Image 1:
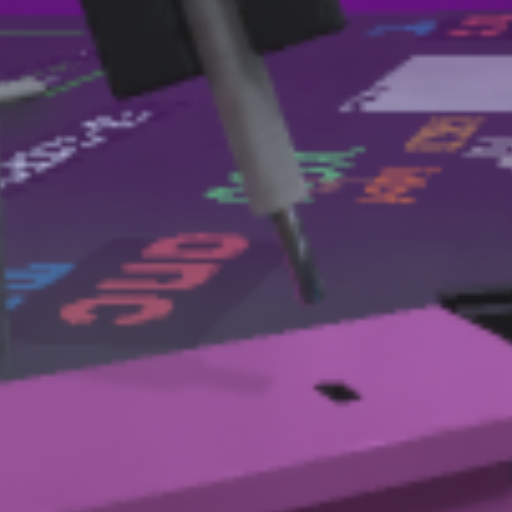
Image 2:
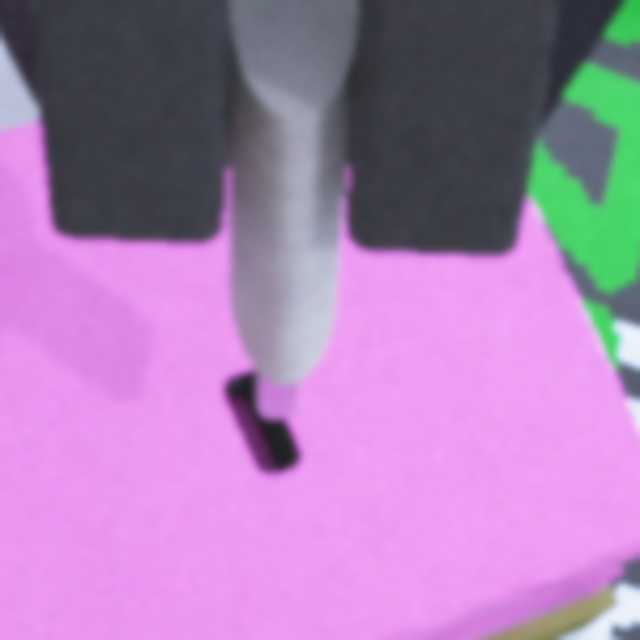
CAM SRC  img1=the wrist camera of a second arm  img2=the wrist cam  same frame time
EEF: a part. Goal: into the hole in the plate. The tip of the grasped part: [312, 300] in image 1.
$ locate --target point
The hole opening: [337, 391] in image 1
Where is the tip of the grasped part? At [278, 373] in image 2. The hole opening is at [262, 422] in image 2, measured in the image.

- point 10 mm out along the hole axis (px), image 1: [332, 294]
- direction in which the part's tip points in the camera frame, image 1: [0.30, 0.94, 0.18]
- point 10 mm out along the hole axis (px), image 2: [314, 360]
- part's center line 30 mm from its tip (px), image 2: [292, 47]
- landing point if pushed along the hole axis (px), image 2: [229, 433]
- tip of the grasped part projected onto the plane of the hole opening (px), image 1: [318, 395]
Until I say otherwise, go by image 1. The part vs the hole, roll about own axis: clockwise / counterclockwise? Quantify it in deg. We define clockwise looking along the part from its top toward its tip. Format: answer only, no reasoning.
clockwise, 25 degrees
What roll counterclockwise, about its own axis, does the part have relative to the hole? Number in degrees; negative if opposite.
-25
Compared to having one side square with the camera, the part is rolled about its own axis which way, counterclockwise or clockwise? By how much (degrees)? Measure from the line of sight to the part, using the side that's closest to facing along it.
Unclear from this view: somewhere between 28 degrees clockwise and 12 degrees counterclockwise. I'd look again from closer, or from another side.
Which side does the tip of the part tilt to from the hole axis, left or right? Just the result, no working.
right
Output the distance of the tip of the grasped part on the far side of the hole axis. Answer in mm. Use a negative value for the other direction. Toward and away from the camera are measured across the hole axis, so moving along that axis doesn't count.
-0.8
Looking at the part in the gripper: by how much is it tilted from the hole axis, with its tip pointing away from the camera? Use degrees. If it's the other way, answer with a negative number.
-8
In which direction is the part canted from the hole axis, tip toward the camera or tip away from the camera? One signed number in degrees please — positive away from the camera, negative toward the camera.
-8
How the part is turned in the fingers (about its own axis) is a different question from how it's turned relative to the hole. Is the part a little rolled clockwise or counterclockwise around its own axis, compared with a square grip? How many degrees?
counterclockwise, 3 degrees
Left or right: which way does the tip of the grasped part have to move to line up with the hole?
right
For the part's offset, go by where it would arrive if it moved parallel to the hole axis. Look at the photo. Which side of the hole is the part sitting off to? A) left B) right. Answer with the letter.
A
